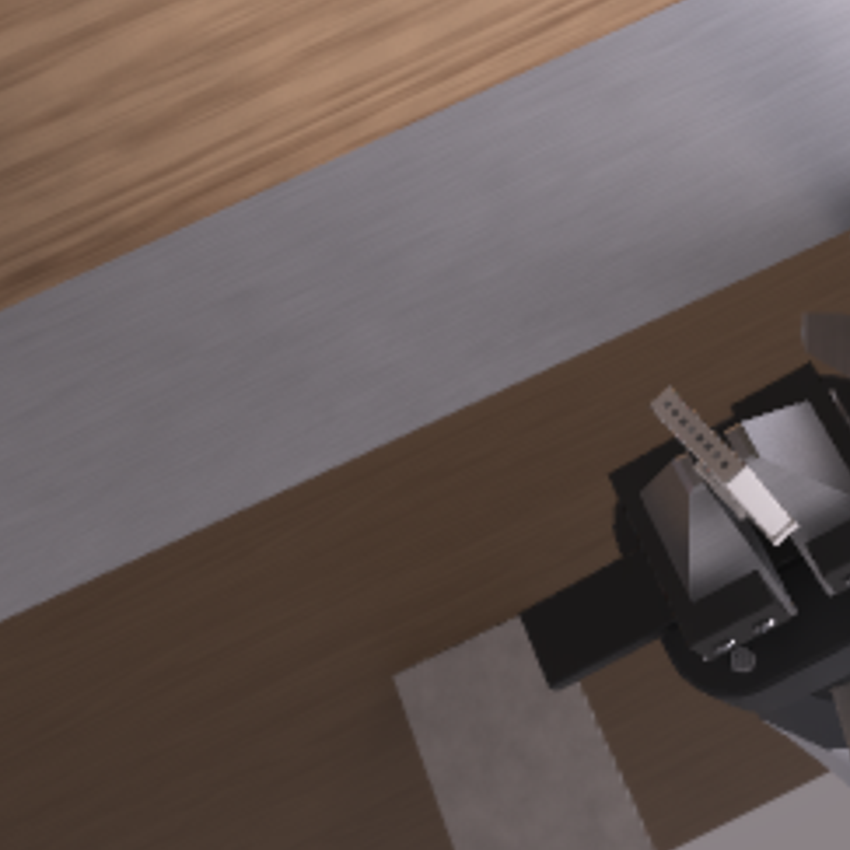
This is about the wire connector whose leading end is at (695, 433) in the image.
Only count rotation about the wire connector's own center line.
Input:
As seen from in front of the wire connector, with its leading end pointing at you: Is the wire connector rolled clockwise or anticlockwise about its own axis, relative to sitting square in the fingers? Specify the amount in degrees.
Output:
15 deg anticlockwise
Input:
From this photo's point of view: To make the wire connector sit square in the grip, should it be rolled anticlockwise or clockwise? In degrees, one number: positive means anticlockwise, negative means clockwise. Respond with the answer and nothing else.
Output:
-15
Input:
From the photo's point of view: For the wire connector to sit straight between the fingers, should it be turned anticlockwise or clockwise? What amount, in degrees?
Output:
15 deg clockwise
